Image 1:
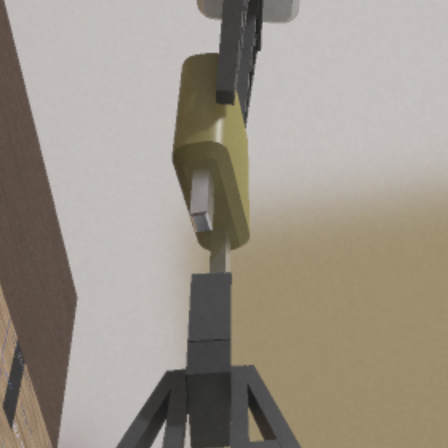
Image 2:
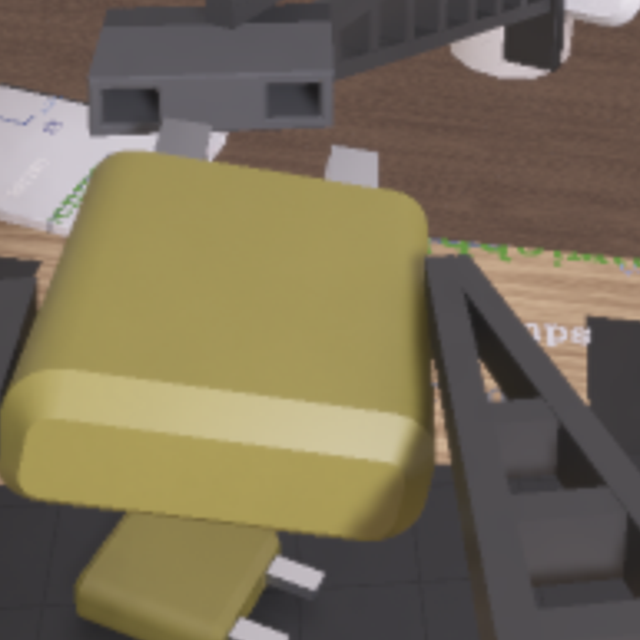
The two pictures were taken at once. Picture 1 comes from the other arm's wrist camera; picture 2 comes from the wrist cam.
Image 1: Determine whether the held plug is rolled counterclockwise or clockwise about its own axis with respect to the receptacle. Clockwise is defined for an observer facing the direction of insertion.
clockwise
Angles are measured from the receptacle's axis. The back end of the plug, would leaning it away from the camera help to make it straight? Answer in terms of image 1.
No
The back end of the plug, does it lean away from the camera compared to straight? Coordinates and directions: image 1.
Yes
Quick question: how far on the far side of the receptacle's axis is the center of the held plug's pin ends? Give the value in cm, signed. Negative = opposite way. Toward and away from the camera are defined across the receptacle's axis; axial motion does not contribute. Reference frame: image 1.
-0.8
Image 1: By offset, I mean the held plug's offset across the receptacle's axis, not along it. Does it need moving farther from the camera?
Yes.
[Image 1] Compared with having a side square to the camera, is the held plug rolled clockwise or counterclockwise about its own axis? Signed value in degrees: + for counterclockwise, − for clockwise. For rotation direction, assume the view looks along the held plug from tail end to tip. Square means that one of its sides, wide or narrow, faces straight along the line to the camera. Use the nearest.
-13
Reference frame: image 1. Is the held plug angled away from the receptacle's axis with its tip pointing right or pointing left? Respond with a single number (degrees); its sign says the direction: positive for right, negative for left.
0
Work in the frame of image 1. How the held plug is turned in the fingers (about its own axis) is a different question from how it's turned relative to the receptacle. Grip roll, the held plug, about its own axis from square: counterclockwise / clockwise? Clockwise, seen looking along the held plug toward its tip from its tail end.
clockwise
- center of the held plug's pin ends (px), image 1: x=210, y=254
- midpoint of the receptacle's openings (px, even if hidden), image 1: x=212, y=313
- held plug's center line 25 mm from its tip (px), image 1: x=213, y=182
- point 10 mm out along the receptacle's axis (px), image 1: x=213, y=278
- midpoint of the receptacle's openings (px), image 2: x=212, y=104
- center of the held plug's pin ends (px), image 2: x=269, y=146
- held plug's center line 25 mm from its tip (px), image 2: x=252, y=254
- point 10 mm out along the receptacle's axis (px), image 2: x=208, y=140
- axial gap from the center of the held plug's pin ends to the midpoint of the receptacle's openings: 1.1 cm
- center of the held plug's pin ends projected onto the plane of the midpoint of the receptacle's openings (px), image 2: x=270, y=106
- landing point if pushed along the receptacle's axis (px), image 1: x=209, y=294
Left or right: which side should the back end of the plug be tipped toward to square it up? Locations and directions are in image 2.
Right
